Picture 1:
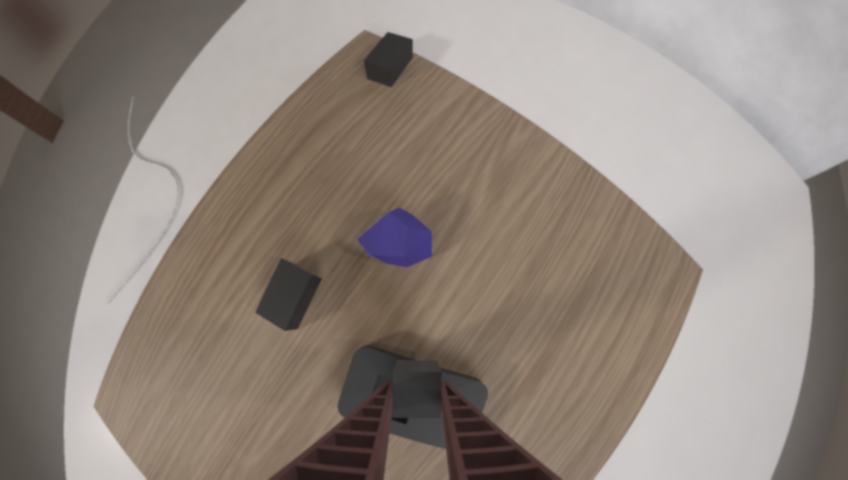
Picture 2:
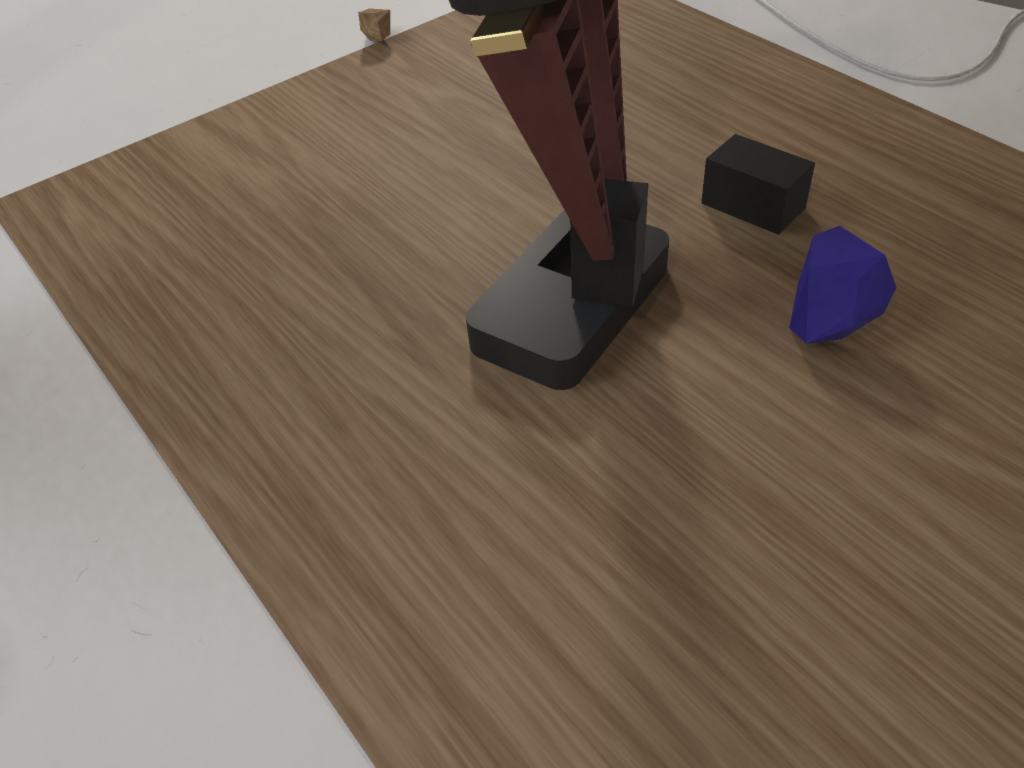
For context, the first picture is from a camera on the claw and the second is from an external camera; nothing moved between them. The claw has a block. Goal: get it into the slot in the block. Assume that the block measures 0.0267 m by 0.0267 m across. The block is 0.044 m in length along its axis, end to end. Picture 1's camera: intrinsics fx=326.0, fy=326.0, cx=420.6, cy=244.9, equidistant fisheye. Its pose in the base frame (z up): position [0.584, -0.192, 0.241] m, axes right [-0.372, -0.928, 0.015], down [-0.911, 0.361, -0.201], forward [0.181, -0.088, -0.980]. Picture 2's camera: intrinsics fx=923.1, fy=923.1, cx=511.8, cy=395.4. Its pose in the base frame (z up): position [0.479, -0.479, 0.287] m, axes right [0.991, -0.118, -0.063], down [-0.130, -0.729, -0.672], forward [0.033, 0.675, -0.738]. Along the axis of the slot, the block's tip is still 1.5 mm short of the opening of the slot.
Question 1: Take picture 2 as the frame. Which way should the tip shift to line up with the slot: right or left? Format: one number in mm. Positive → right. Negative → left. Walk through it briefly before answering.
Tip at [608, 282], slot at [581, 256]
Gap along the axis ≈ 1.5 mm
Pushed straight in, it lands at [608, 285]
Its miss has a component of 26.5 px right
Scale that way ≈ 2.25 px/mm
Offset = 26.5 / 2.25 = 11.8 mm
Final answer: -11.8
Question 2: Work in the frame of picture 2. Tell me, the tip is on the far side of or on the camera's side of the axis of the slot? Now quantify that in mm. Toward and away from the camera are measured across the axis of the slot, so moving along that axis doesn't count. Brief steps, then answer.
Picture 2: tip at [608, 282], slot at [581, 256]
Picture 1: tip at [417, 379], slot at [392, 399]
Let g be the gap along the axis, d the offset away from picture 2's camera, and s the offset to the right in picture 2
s ≈ 11.8 mm
In picture 2 it looks -11.4 mm out along the axis: 0.77 g + 0.63 d - 0.01 s = -11.4
In picture 1 it looks 12.5 mm across the axis (right is positive): -0.9 d - 0.44 s = 12.5
Solving: g = 1.4 mm, d = -19.7 mm
Final answer: camera's side, 19.7 mm
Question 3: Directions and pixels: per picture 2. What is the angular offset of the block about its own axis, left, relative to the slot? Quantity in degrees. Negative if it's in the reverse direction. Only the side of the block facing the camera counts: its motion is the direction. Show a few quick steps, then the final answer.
Across its tip, its midline runs from [578, 278] to [638, 286]
Matched to the slot, that would run from [581, 273] to [635, 292]
So it's rolled about 18° right
Final answer: -18
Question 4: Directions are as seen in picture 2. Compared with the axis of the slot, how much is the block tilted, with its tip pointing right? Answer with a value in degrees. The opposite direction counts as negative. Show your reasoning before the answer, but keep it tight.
Tip at [608, 282]
30 mm back along its center line: [609, 227]
If it were straight, that would be at [609, 227]
The difference has a component of 0.2 px right
At about 2.43 px/mm, that's 0.2 / 2.43 = 0.1 mm
Its back end leans asin(0.1 / 30) = 0° that way
Final answer: 0
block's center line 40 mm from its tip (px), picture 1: [417, 393]
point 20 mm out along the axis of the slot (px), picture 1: [390, 408]
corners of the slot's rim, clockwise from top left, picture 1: [378, 373], [419, 387], [406, 424], [365, 411]
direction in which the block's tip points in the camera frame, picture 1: [-0.01, 0.20, 0.98]
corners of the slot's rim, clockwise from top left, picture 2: [570, 229], [625, 248], [593, 286], [536, 265]
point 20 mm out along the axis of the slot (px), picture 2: [581, 221]
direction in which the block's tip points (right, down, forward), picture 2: [0.06, 0.68, 0.73]
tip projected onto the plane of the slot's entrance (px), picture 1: [417, 378]
